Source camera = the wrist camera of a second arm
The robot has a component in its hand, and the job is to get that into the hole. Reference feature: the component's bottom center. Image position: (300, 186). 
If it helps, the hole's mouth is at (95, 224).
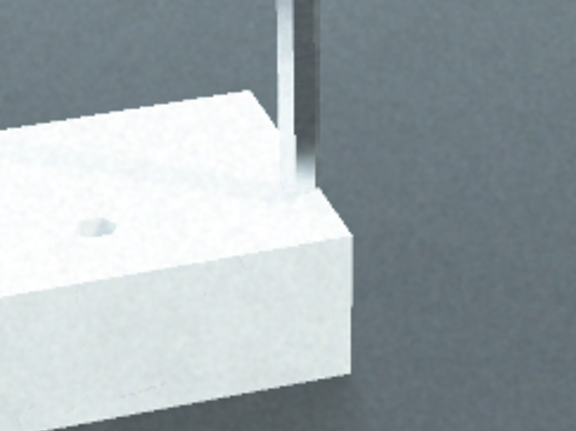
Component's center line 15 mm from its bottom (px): (299, 95)
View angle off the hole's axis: 61°
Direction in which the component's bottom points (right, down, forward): [0.05, 0.81, 0.58]
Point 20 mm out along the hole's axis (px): (85, 102)
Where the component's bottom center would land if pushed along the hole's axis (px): (300, 198)
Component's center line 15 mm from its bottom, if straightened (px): (299, 95)
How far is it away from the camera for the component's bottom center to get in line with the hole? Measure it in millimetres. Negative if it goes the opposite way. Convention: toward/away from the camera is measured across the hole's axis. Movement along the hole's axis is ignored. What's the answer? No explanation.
-5.4
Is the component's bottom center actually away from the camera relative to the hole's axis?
Yes
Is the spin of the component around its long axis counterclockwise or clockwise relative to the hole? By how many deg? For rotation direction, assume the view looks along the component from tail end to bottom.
2° clockwise
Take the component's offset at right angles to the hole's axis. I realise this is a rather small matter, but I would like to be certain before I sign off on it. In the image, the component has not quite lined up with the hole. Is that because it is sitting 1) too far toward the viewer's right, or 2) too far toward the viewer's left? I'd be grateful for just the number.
1
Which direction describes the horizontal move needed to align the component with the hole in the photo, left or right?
Left
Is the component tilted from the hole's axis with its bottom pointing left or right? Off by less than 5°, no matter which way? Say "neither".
neither
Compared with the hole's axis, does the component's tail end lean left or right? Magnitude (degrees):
0°
